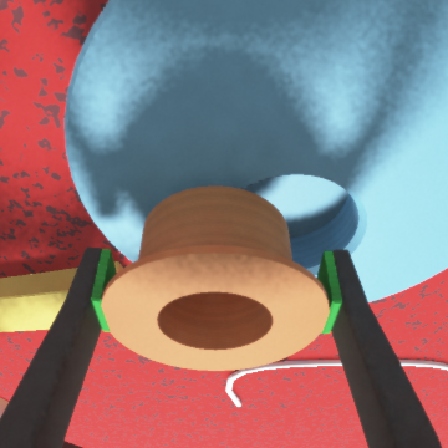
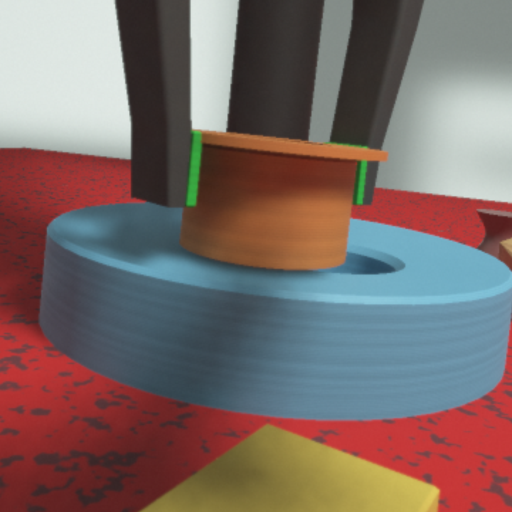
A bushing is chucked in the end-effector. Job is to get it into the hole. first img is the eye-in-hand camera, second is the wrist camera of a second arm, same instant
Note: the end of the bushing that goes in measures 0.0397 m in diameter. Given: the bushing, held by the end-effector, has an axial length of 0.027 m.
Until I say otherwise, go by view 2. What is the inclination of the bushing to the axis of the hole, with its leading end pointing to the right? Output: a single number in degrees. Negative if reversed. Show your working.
Leading end at (262, 249)
20 mm back along its center line: (271, 166)
If it were straight, that would be at (271, 166)
The difference has a component of 0.5 px to the right
At about 4.2 px/mm, that's 0.5 / 4.2 = 0.1 mm
Its back end leans asin(0.1 / 20) = 0° that way
Final answer: 0

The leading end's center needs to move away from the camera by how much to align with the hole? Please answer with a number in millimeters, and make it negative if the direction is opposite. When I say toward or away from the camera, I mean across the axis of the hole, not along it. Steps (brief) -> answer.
View 2: leading end at (262, 249), hole at (319, 253)
View 1: leading end at (215, 239), hole at (289, 234)
Let g be the gap along the axis, d the offset away from view 2's camera, and s the offset to the right in view 2
s ≈ -14.3 mm
In view 2 it looks -0.7 mm out along the axis: 0.98 g + 0.18 d + 0.01 s = -0.7
In view 1 it looks -20.0 mm across the axis (right is positive): 0.85 d + 0.53 s = -20.0
Solving: g = 2.1 mm, d = -14.6 mm
Final answer: 14.6

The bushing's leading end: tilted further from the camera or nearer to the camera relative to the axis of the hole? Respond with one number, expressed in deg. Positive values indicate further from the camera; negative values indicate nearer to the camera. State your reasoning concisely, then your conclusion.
If it were straight, the bushing would be seen about 79° from end-on
It's seen about 79° from end-on
Its back end leans 79 - 79 = 0°
Final answer: 0

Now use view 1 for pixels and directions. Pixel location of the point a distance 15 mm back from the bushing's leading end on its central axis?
(215, 284)

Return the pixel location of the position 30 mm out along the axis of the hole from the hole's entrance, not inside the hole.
(301, 327)

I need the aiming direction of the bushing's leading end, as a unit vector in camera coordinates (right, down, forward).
[0.00, -0.63, 0.78]

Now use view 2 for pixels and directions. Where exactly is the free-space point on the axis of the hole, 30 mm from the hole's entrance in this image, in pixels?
(332, 139)

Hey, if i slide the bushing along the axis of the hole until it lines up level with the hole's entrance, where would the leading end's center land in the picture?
(261, 258)

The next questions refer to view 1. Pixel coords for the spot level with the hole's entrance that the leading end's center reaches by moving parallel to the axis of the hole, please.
(215, 233)

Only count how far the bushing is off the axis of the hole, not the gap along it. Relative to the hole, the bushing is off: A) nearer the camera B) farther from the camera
A

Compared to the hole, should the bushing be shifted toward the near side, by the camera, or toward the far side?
Toward the far side, 2.3 mm.
